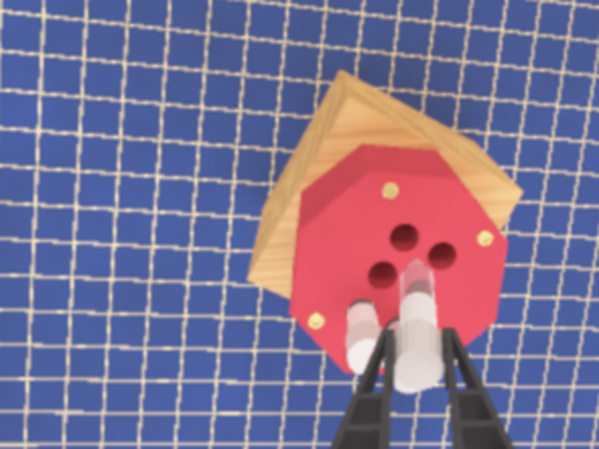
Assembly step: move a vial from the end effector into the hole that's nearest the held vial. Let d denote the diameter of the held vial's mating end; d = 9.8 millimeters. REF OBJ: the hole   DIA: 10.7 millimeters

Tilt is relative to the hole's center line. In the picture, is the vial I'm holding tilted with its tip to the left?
No
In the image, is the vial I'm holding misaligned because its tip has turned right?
Yes
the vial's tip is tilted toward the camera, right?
yes
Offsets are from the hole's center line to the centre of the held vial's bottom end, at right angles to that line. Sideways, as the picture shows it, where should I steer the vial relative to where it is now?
Further left
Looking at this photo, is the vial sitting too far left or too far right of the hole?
It's sitting too far right.
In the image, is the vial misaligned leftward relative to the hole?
No
